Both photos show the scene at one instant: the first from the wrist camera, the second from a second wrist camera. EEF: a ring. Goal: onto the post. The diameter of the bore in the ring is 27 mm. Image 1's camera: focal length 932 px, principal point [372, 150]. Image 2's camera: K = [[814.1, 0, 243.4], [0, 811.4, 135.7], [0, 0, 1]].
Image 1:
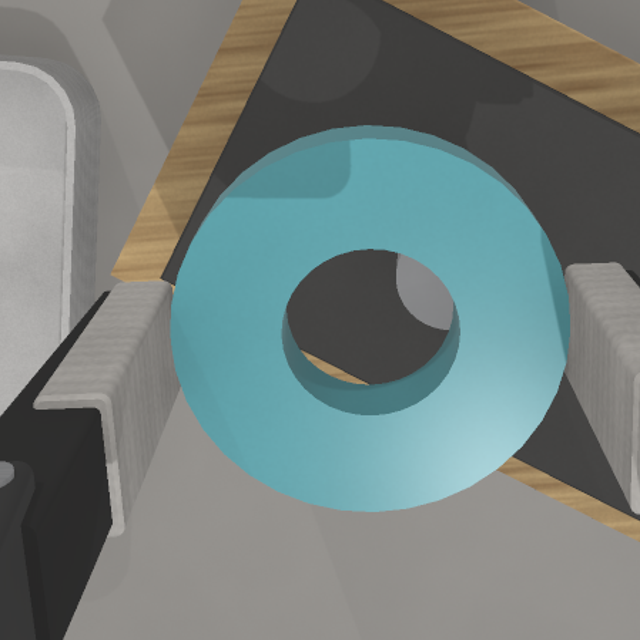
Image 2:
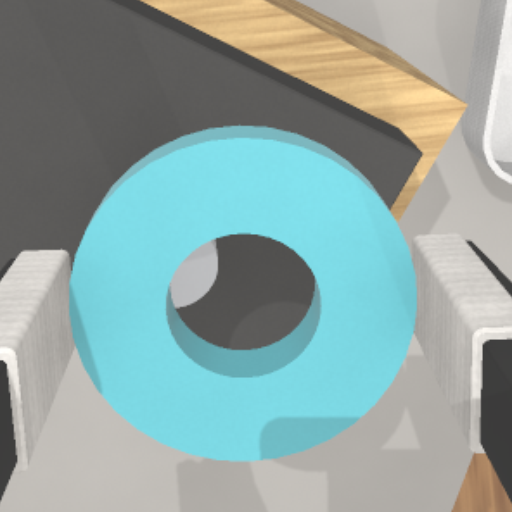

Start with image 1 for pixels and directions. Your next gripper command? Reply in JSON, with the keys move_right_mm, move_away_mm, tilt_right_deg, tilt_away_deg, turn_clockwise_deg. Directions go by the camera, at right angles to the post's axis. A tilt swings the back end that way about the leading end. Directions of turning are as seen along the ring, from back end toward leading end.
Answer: {"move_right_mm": 13.4, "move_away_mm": -1.9, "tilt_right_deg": -4, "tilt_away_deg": -4, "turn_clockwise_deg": 0}
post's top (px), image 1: [450, 277]
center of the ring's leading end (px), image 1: [370, 307]
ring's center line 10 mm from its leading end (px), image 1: [371, 333]
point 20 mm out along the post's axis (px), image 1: [455, 314]
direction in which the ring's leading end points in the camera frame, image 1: [-0.02, -0.22, 0.98]
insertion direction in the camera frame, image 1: [0.05, -0.15, 0.99]
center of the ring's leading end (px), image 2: [242, 283]
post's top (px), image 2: [170, 265]
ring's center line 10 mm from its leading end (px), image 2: [243, 306]
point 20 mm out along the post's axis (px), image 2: [170, 315]
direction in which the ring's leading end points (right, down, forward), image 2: [-0.02, -0.22, 0.98]
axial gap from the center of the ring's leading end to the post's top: 12 mm
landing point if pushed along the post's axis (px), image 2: [237, 255]
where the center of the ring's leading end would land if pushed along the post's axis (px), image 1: [373, 285]
